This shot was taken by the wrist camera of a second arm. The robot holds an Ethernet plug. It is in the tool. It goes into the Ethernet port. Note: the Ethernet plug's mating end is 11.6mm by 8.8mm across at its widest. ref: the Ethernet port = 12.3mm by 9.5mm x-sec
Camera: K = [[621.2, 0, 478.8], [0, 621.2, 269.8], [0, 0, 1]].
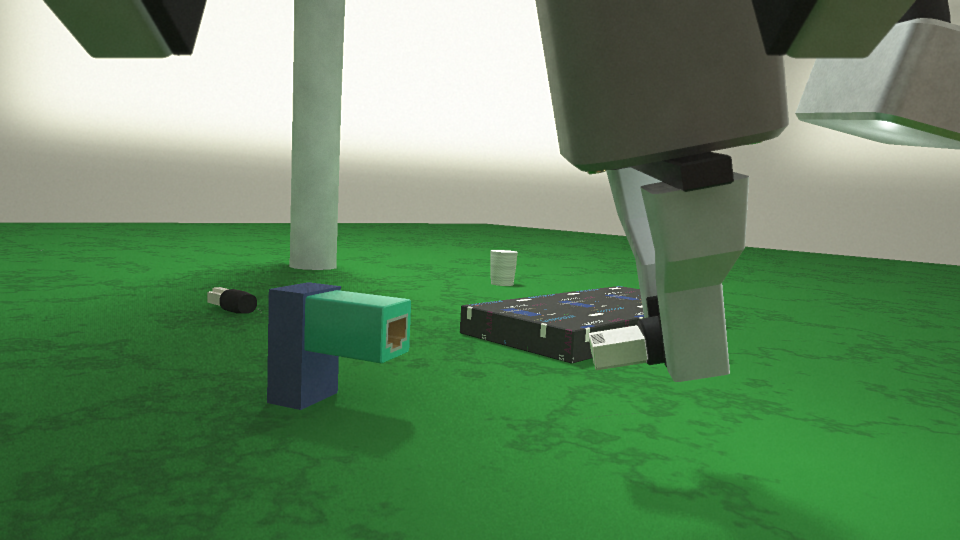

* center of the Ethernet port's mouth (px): [397, 330]
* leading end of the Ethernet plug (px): [592, 350]
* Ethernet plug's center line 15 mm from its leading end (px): [642, 342]
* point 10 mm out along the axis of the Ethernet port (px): [423, 334]
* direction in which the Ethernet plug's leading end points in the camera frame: [-0.98, 0.17, 0.10]

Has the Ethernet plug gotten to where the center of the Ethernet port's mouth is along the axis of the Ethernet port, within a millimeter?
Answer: no
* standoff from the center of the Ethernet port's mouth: 66.6 mm
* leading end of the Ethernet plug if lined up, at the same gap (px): [592, 359]
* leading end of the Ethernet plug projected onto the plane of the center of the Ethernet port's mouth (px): [395, 322]

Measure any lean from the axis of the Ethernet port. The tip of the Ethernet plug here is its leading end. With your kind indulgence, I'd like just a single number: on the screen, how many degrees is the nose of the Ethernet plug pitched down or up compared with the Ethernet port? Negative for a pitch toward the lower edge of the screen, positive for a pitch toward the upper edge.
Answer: -17°

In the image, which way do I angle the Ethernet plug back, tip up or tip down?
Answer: Tip up

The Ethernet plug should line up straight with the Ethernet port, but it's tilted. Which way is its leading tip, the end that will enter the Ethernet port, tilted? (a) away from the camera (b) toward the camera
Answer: b

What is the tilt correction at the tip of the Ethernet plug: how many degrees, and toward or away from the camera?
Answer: 13° away from the camera

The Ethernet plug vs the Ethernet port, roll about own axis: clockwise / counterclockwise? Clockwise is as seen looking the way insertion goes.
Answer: counterclockwise

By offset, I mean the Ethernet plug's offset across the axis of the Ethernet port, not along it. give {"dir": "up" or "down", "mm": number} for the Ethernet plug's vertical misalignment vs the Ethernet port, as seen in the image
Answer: {"dir": "up", "mm": 2.6}

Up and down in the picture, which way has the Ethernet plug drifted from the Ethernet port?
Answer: Up
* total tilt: 21°
